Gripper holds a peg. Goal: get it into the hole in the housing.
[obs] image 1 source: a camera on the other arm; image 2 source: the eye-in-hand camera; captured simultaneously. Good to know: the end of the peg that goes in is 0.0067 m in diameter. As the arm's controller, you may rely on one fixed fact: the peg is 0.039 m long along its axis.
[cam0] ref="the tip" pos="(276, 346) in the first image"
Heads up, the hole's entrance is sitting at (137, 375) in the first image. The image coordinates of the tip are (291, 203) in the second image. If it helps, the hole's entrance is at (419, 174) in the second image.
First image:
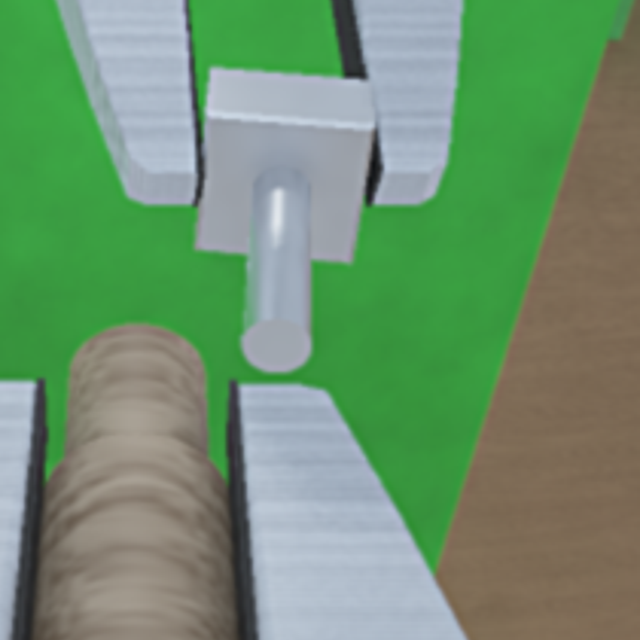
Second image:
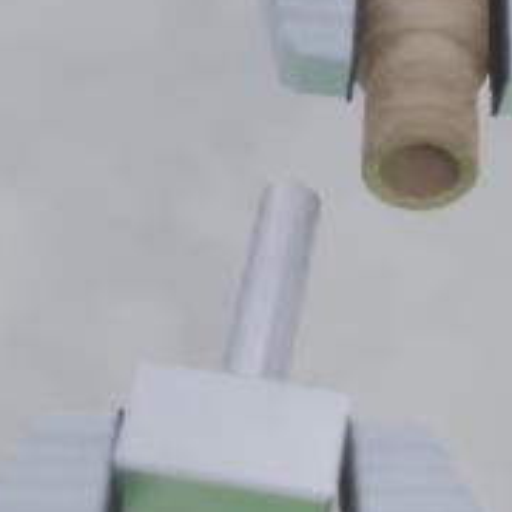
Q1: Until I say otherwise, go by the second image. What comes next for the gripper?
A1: Swing the peg's rear end 5 degrees right, pivoting on its tip. Move the peg 0.0136 m right. Then push it straight in.
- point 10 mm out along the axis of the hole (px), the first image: (137, 312)
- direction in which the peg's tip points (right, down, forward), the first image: [-0.10, 0.63, -0.77]
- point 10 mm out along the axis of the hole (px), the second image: (418, 245)
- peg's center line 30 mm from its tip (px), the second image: (240, 442)
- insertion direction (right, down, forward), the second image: [0.08, -0.83, 0.55]
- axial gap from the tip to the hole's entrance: 0.0055 m
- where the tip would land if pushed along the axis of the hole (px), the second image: (294, 165)
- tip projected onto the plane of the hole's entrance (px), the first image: (281, 381)
